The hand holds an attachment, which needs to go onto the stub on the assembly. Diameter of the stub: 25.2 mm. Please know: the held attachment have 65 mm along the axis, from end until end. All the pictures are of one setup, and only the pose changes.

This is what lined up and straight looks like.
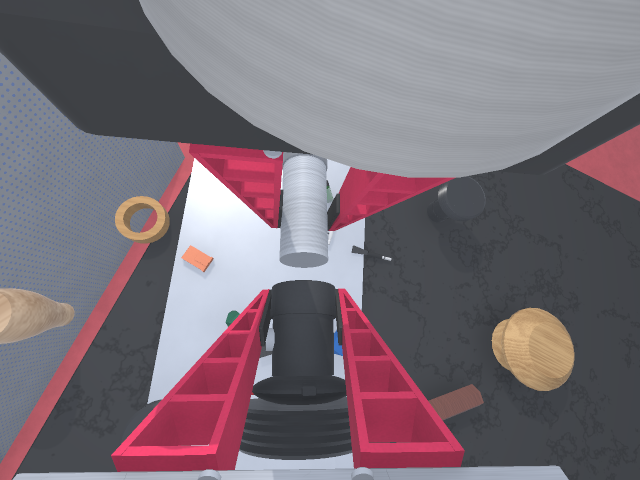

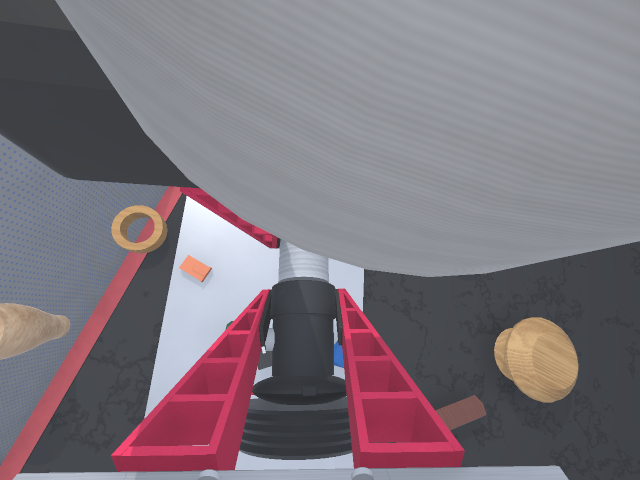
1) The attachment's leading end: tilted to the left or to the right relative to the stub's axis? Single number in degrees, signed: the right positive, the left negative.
0

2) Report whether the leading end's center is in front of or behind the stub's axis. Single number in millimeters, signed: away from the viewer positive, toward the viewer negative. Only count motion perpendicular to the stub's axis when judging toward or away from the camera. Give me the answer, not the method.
1

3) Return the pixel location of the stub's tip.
[303, 283]

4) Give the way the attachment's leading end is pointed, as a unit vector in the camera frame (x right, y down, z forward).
[-0.01, -0.92, 0.38]

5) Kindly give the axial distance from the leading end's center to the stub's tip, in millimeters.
2

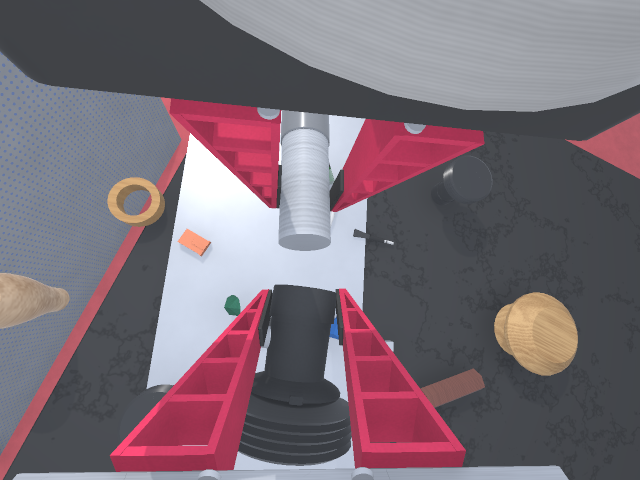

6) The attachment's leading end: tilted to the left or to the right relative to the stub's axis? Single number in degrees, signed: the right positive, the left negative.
8

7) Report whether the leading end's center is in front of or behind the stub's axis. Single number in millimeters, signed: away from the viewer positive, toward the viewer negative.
12

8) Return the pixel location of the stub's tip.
[304, 243]

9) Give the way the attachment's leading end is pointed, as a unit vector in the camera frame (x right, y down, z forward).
[0.12, -0.96, 0.24]

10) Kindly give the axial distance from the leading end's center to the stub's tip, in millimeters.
20

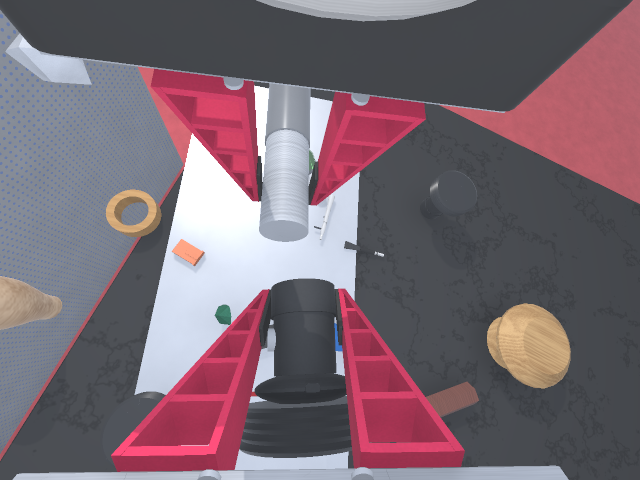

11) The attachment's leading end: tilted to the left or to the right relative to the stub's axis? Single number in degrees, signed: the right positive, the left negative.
-2

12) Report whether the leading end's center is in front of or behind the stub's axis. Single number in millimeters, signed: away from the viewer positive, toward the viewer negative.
7

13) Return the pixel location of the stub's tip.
[283, 231]

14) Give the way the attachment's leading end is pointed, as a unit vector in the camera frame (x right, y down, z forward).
[-0.05, -0.91, 0.41]

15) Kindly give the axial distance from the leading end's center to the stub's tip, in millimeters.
27

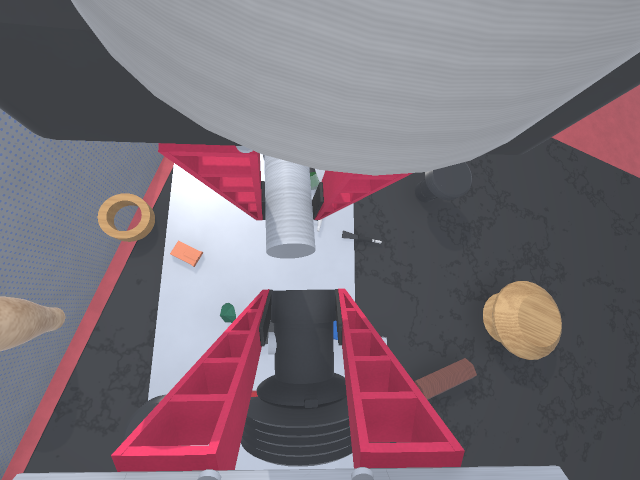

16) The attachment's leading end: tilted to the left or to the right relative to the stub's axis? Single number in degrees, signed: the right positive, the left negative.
3

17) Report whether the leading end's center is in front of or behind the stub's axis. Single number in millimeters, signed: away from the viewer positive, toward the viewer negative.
1

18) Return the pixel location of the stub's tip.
[291, 251]

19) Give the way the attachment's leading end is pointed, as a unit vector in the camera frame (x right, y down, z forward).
[-0.02, -0.99, 0.17]

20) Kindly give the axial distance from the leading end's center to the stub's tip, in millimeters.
20

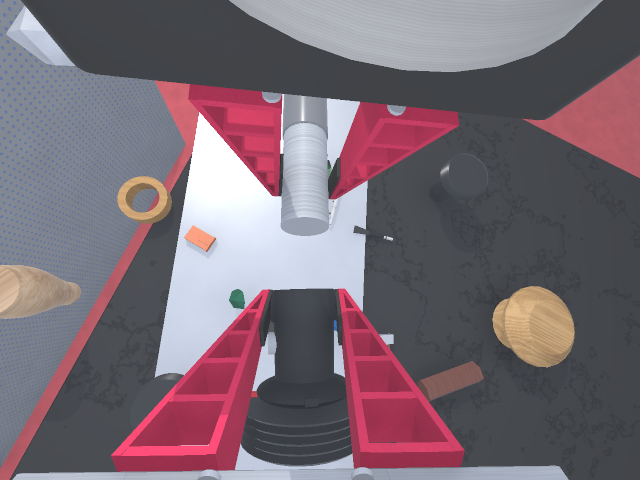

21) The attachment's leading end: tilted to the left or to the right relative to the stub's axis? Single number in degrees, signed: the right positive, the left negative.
-1

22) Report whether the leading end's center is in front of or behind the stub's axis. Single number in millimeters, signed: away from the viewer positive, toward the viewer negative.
4

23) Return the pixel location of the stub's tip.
[305, 227]

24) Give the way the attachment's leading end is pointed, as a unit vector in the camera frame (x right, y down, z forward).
[-0.03, -0.98, 0.19]

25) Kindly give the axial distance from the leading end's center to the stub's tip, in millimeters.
32

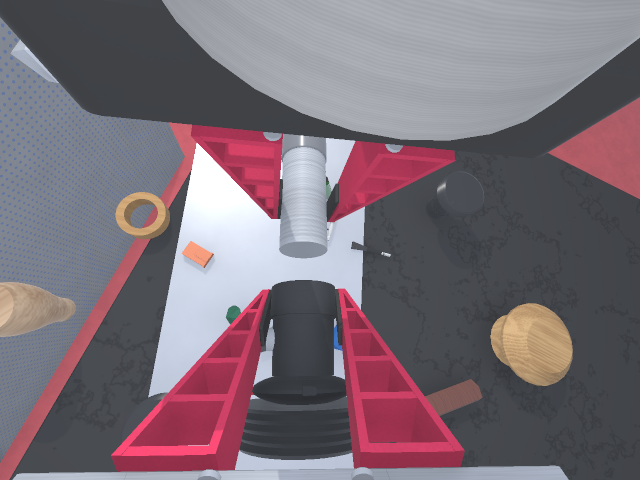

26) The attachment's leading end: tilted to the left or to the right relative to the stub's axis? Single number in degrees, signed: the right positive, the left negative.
0

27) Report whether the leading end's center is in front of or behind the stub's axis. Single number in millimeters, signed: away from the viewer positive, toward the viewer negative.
0

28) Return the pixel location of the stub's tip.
[303, 250]

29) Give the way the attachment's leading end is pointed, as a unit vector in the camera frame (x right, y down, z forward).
[-0.01, -0.92, 0.38]

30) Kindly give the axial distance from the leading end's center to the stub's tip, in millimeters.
20

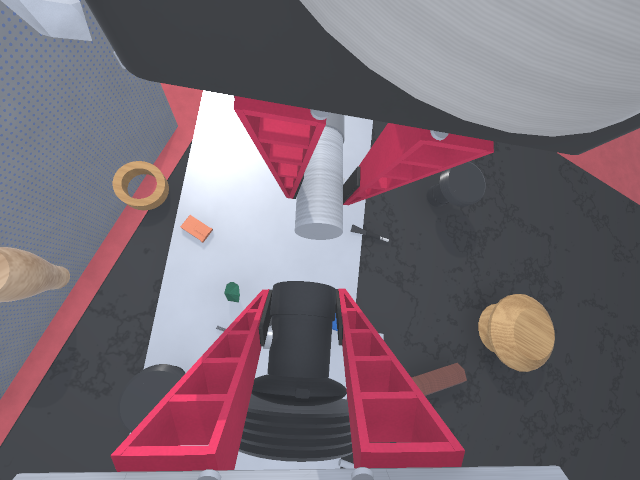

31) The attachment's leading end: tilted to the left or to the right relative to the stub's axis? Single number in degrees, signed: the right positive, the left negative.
2

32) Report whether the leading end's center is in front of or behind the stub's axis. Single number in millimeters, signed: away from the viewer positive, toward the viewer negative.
2

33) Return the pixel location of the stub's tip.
[318, 232]

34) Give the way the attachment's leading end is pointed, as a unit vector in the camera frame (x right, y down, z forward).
[0.06, -0.93, 0.36]

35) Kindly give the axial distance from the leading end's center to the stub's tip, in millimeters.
29
